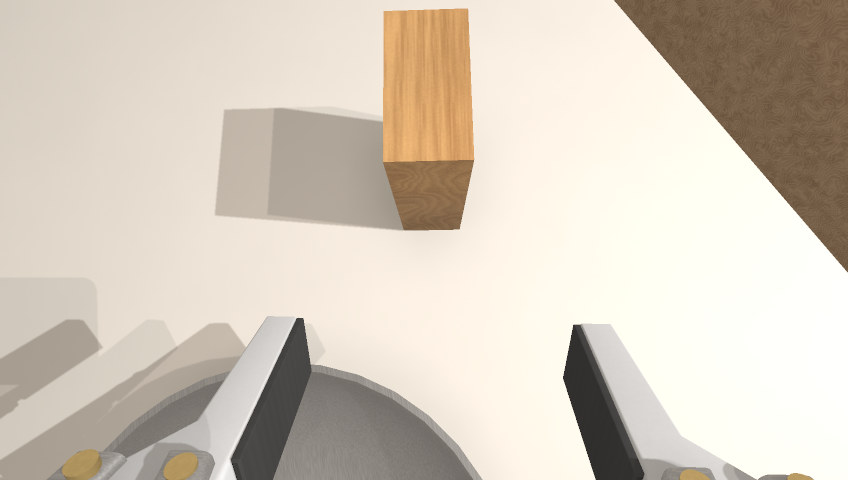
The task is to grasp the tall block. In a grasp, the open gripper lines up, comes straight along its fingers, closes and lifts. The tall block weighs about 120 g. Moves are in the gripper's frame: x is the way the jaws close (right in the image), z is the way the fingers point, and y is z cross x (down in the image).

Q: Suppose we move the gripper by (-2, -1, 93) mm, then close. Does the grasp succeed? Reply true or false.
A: true
